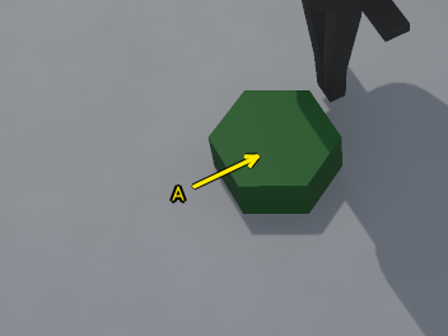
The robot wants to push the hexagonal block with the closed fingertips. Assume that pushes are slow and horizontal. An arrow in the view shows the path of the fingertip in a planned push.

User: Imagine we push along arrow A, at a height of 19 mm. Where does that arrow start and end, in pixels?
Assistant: From (194, 186) to (257, 156)

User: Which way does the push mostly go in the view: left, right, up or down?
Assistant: right

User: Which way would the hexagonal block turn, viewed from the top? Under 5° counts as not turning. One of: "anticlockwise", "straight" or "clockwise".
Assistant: straight
